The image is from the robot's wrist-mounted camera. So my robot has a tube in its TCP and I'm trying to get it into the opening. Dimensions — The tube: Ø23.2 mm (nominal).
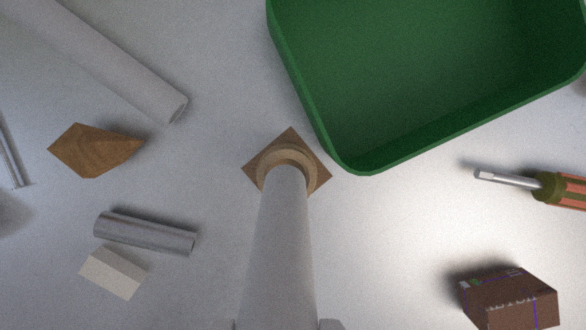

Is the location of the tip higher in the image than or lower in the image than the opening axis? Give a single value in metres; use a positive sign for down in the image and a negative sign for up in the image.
+0.0012
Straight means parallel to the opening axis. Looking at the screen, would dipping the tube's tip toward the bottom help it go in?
Yes
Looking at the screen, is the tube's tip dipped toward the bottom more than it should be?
No
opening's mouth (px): (286, 178)
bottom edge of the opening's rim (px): (286, 197)
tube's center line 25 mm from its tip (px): (284, 203)
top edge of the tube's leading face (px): (284, 164)
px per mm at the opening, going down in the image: 1.7
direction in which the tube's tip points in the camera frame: [0.00, -0.34, 0.94]
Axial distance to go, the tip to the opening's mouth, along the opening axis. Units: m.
Can't tell exactly from nearly end-on: about 0.0040 to 0.0260 m. A side view would settle it.
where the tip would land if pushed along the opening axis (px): (285, 180)
